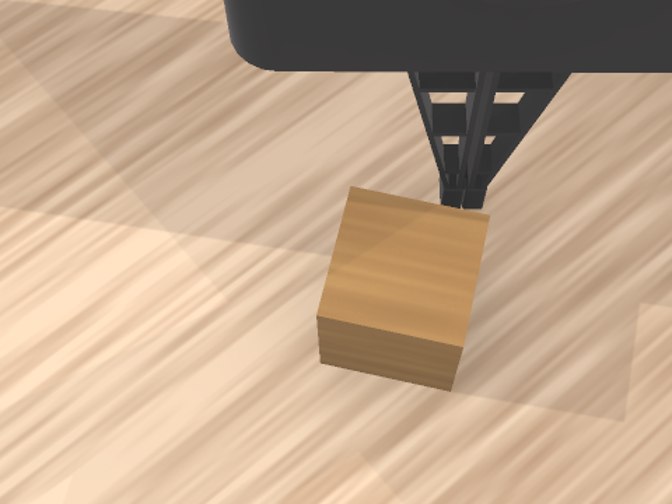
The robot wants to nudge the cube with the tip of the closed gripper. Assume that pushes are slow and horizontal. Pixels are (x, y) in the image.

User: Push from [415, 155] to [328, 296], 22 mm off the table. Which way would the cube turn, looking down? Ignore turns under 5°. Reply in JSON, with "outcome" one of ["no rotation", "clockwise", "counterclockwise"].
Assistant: {"outcome": "counterclockwise"}
